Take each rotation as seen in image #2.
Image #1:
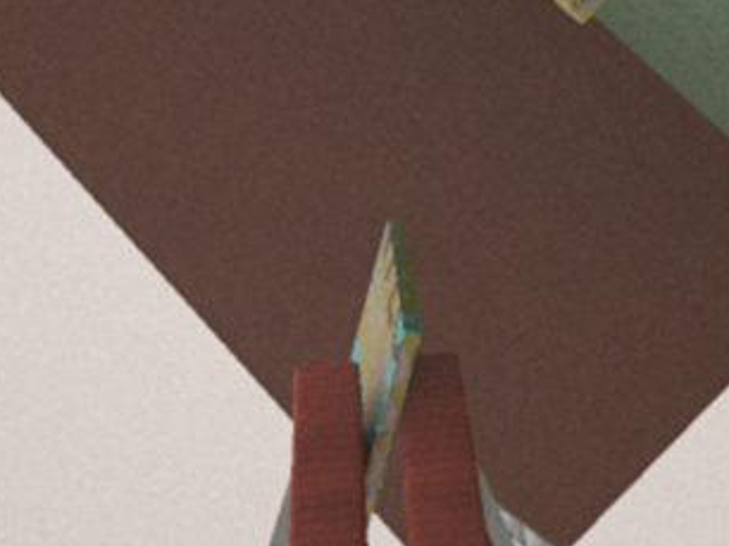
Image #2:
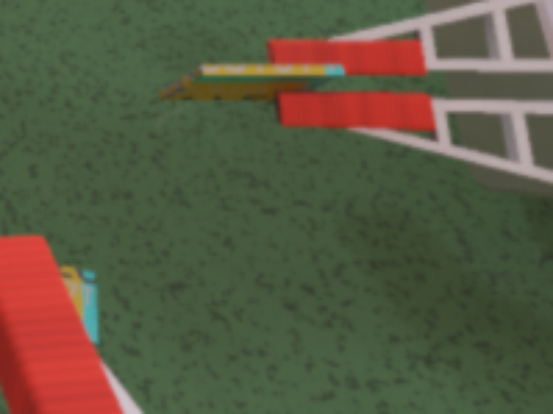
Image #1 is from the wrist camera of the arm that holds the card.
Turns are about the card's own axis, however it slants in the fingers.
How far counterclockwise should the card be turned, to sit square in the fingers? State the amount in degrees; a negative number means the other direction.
-18
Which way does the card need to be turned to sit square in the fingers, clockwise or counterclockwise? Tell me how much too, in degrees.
Clockwise, 18 degrees
